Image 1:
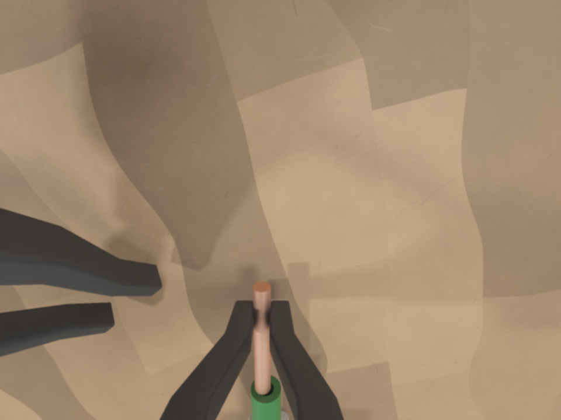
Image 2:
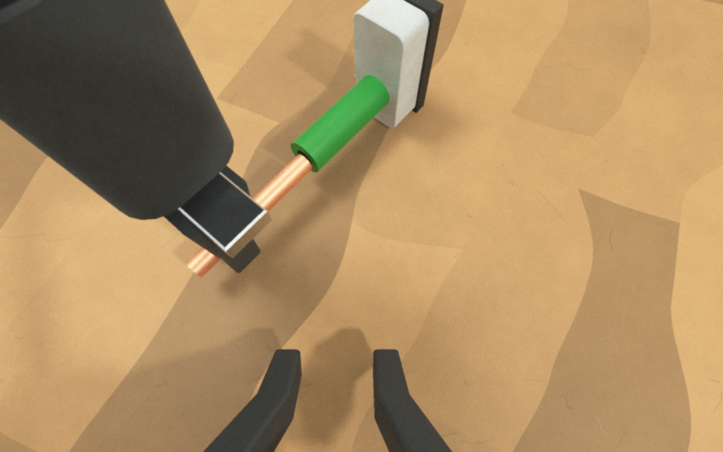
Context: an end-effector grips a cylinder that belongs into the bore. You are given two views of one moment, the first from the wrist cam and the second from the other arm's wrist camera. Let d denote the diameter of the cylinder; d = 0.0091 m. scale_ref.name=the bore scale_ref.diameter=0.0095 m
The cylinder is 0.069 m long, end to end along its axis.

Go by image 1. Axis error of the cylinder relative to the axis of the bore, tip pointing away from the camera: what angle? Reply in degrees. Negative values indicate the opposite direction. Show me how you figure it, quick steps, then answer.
Tip at (262, 387)
50 mm back along its center line: (262, 317)
If it were straight, that would be at (260, 320)
The difference has a component of 3.4 px away from the camera
At about 1.38 px/mm, that's 3.4 / 1.38 = 2.5 mm
Its rear end leans asin(2.5 / 50) = 3° that way, so its tip points toward the camera
=> -3
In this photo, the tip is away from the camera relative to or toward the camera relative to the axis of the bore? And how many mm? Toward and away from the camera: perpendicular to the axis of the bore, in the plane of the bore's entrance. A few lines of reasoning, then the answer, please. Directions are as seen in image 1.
Image 1: tip at (262, 387), bore at (265, 388)
Image 2: tip at (305, 161), bore at (304, 158)
Let g be the gap along the axis, d the offset away from image 1's camera, and s the offset to the right in image 1
s ≈ -1.8 mm
In image 1 it looks 0.6 mm out along the axis: 0.59 g + 0.81 d + 0.01 s = 0.6
In image 2 it looks 0.9 mm out along the axis: 0.95 g + 0.27 d + 0.18 s = 0.9
Solving: g = 1.4 mm, d = -0.2 mm
=> Toward, 0.2 mm
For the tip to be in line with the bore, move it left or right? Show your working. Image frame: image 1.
Tip at (262, 387), bore at (265, 388)
Gap along the axis ≈ 1.3 mm
Pushed straight in, it lands at (262, 388)
Its miss has a component of 3.1 px left
Scale that way ≈ 1.71 px/mm
Offset = 3.1 / 1.71 = 1.8 mm
=> Right
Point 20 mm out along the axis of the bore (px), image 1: (265, 363)
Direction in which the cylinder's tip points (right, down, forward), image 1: [-0.01, 0.94, 0.33]
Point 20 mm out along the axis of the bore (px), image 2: (274, 186)
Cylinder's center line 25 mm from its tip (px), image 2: (267, 198)
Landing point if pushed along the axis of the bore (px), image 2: (307, 159)
